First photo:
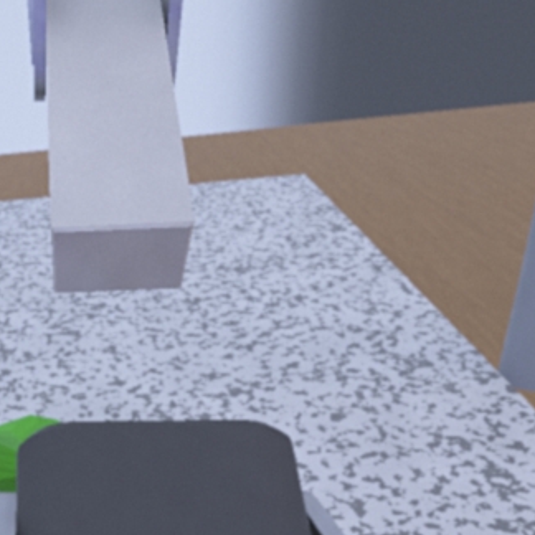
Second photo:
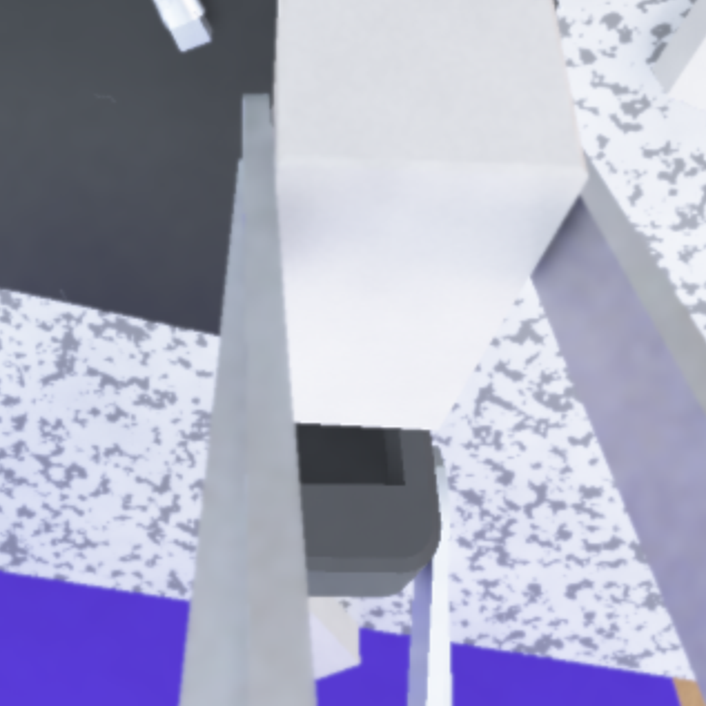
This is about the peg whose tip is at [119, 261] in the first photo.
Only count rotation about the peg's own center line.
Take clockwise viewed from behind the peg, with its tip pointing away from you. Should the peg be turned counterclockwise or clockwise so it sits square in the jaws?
counterclockwise

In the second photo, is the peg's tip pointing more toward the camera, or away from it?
away

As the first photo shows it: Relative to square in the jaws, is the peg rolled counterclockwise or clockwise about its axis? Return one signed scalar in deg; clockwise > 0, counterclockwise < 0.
-3
